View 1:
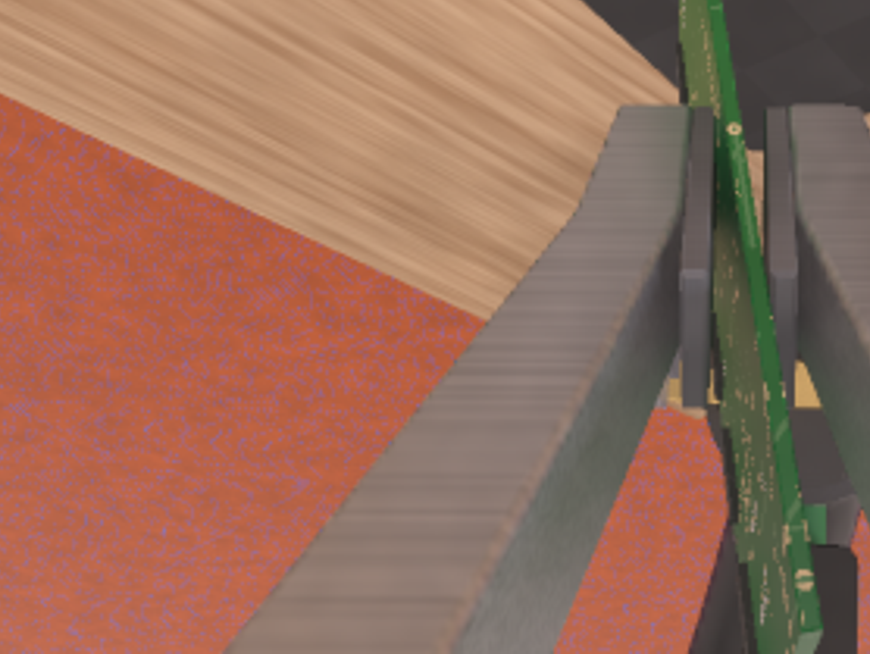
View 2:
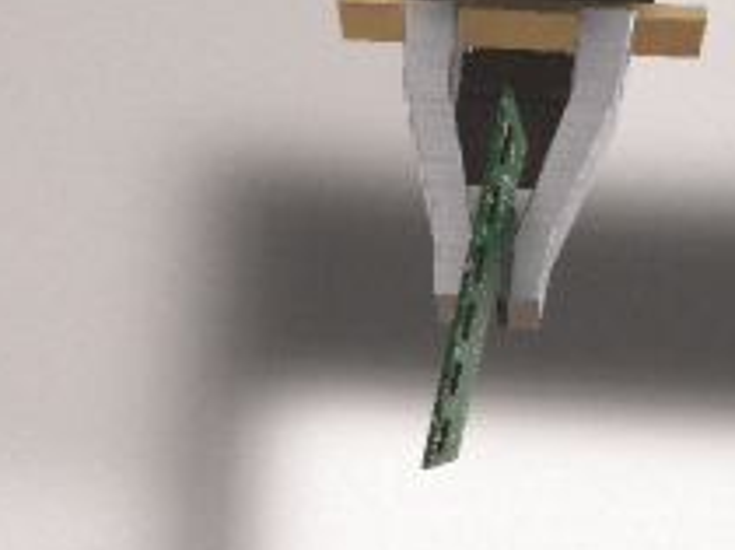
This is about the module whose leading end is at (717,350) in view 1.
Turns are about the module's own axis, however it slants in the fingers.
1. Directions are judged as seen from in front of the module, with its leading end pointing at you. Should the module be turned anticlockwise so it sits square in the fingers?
yes
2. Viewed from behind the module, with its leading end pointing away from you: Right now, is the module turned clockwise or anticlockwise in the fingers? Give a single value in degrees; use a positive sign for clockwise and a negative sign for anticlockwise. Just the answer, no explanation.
-8
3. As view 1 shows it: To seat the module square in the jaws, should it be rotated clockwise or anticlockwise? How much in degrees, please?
clockwise, 8 degrees
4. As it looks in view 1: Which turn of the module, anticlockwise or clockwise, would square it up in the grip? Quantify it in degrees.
clockwise, 8 degrees
